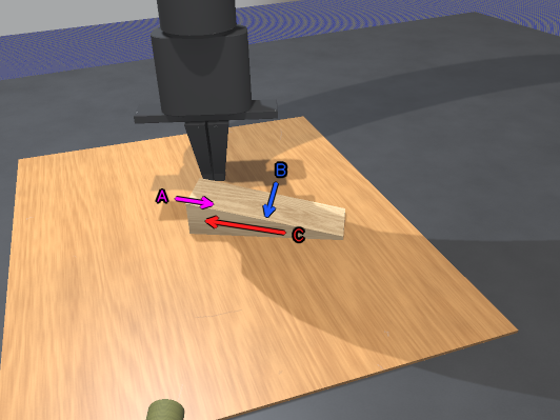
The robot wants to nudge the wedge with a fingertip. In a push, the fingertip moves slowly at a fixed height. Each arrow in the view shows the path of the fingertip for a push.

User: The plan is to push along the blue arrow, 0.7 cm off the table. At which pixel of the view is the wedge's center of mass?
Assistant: (249, 212)

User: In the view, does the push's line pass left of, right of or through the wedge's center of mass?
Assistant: Right of it

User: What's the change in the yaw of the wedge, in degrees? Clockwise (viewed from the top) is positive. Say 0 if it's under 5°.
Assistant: 24
